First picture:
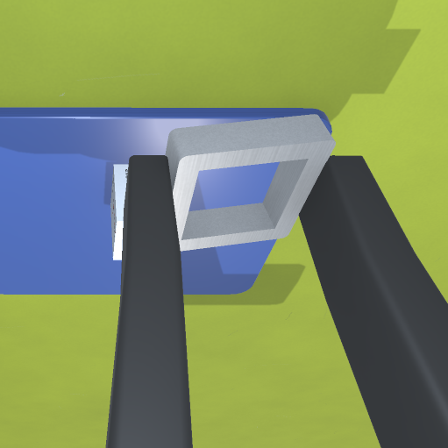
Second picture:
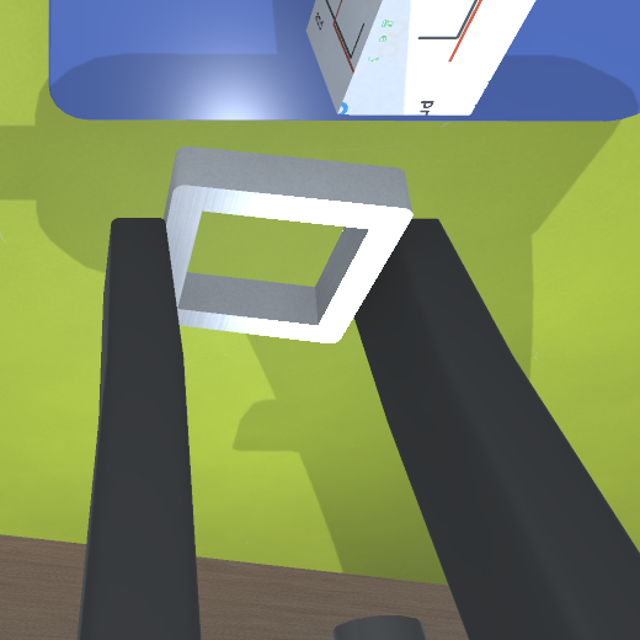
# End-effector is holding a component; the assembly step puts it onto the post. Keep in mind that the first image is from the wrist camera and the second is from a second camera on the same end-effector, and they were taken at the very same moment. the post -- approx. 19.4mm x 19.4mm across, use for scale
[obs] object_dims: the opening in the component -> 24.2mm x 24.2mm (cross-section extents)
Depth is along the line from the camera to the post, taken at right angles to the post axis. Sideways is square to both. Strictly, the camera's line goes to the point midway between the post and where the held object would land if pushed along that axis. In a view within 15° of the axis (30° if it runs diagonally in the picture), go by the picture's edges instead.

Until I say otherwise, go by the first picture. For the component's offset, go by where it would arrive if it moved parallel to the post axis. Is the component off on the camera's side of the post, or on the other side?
the camera's side
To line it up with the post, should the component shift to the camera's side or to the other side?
the other side
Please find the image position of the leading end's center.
(228, 175)
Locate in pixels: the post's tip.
(148, 241)
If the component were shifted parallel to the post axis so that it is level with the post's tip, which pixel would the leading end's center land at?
(226, 166)
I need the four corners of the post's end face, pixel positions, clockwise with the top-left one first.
(116, 220), (186, 221), (176, 259), (112, 259)
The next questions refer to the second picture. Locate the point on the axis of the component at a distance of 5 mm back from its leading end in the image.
(264, 255)
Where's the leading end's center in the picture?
(263, 233)
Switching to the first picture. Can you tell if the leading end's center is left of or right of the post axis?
right
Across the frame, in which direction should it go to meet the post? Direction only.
left
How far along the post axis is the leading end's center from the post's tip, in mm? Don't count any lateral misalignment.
2.9 mm
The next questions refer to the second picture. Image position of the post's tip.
(432, 55)
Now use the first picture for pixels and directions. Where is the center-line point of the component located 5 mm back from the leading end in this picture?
(235, 190)
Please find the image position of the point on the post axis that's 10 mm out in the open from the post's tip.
(150, 270)
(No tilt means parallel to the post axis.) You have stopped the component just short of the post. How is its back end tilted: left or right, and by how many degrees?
Right, 8.6°
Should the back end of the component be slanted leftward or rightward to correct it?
It should be slanted leftward.
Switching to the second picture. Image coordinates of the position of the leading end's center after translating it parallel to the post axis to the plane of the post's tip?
(260, 220)
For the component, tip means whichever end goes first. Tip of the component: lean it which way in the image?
Left
